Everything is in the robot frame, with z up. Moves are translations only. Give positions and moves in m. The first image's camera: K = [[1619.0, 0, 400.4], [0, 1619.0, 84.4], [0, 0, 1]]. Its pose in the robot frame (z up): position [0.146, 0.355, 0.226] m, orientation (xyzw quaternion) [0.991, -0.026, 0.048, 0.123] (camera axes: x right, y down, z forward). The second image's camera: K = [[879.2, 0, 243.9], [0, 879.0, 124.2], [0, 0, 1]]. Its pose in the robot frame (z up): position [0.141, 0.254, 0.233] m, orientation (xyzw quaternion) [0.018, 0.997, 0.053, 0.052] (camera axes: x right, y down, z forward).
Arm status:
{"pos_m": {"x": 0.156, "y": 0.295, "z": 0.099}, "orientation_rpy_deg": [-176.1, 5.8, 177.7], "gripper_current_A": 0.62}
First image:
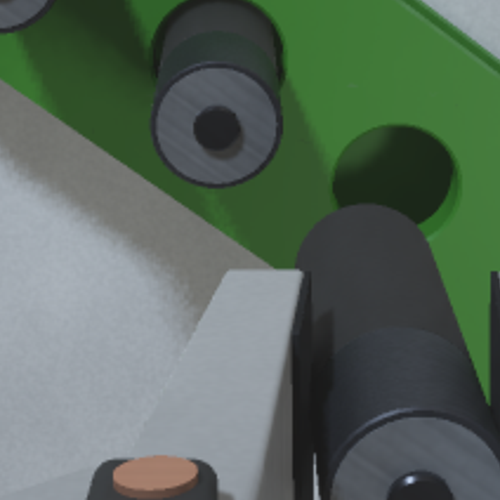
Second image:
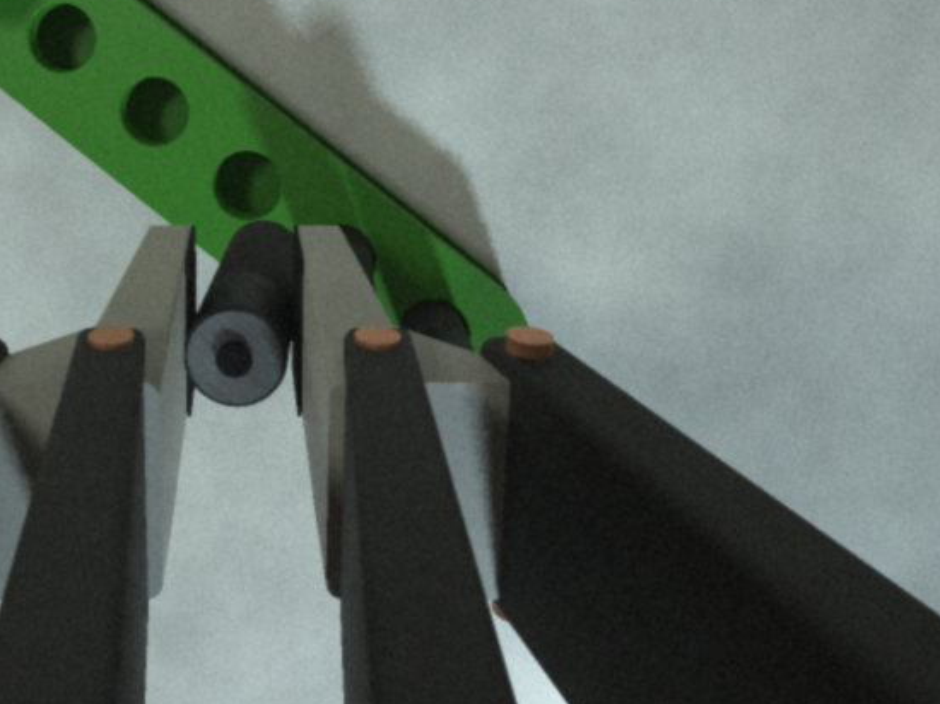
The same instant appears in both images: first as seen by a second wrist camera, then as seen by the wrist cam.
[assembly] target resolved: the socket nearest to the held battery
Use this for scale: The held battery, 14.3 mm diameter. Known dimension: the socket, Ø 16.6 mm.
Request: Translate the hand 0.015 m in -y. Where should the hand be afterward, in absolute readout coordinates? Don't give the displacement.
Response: {"x": 0.156, "y": 0.280, "z": 0.099}
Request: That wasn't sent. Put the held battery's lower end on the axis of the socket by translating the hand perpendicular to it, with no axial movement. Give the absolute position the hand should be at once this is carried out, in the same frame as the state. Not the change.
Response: {"x": 0.164, "y": 0.289, "z": 0.099}
